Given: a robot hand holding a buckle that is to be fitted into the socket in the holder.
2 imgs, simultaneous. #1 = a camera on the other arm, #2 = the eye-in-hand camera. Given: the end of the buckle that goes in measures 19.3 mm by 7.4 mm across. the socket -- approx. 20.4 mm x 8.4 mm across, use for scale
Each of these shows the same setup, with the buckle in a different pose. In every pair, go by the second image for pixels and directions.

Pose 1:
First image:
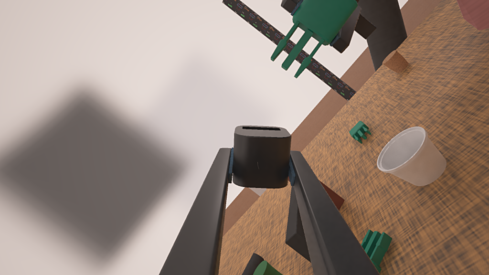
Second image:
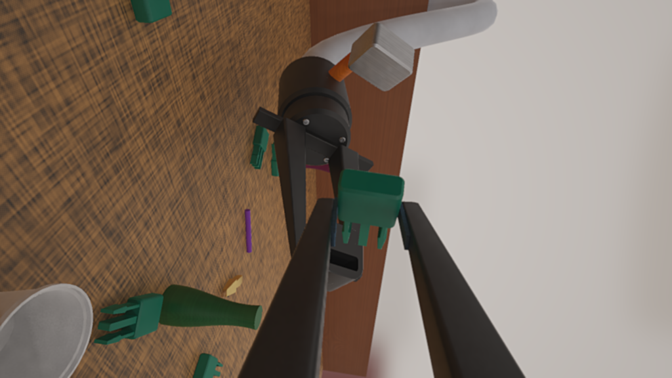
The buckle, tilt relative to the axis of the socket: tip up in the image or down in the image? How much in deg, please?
Down, 20 deg

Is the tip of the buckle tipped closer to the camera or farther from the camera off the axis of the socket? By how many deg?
Farther, 27 deg

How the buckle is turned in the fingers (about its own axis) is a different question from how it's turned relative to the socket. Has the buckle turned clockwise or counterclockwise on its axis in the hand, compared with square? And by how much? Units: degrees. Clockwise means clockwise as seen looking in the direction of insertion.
Clockwise, 7 deg

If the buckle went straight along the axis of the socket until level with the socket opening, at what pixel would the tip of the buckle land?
(326, 261)

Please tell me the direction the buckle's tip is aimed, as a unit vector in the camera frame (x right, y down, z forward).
[0.00, 0.56, 0.83]

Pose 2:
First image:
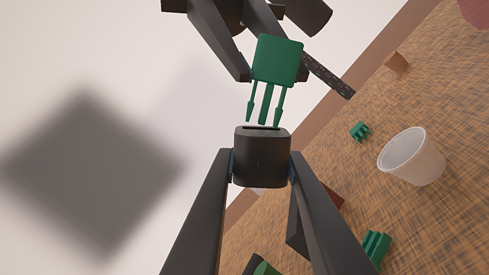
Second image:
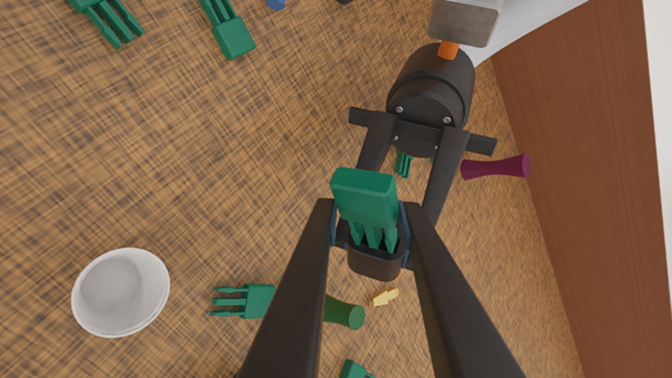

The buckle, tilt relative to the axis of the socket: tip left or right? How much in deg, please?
Right, 10 deg

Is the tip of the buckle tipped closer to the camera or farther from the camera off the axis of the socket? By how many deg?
Closer, 2 deg

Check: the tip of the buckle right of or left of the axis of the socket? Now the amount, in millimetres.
Left, 0.2 mm

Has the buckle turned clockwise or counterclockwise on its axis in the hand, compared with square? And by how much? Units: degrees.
Clockwise, 19 deg

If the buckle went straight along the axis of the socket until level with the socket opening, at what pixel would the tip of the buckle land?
(375, 243)

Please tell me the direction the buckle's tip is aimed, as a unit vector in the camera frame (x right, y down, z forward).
[0.20, 0.61, 0.77]
